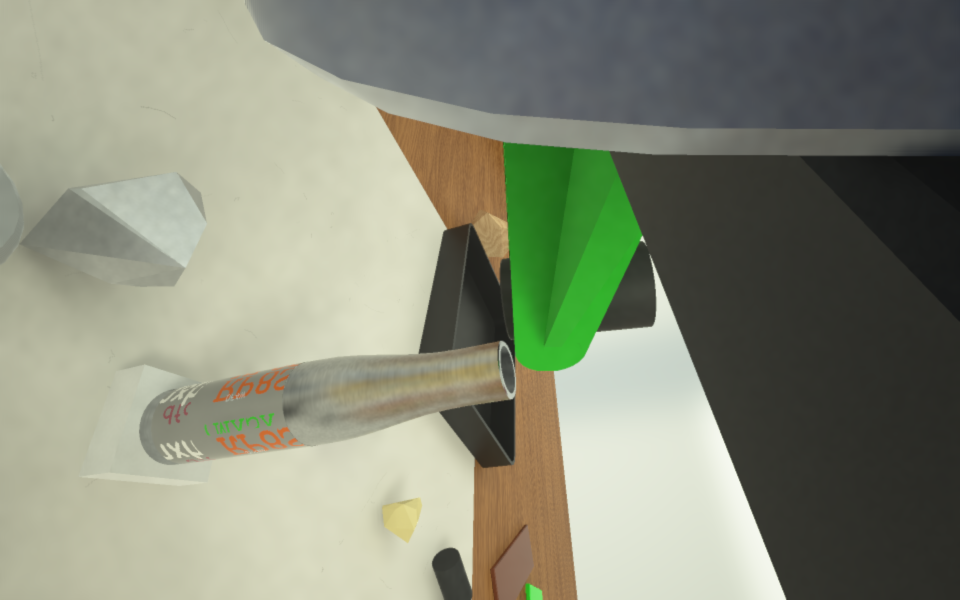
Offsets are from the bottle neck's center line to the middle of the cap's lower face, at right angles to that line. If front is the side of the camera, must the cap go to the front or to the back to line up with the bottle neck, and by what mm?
To the back, 3 mm.
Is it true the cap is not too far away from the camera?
Yes
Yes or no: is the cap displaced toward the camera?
Yes
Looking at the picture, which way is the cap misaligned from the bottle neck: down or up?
Up
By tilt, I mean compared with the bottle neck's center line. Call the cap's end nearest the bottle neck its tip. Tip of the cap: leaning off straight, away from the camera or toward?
Toward
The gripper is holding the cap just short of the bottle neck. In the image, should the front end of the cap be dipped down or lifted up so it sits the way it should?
down
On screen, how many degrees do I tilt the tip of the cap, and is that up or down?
5°, down
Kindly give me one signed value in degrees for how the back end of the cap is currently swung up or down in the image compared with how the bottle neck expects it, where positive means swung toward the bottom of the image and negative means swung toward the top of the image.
+5°
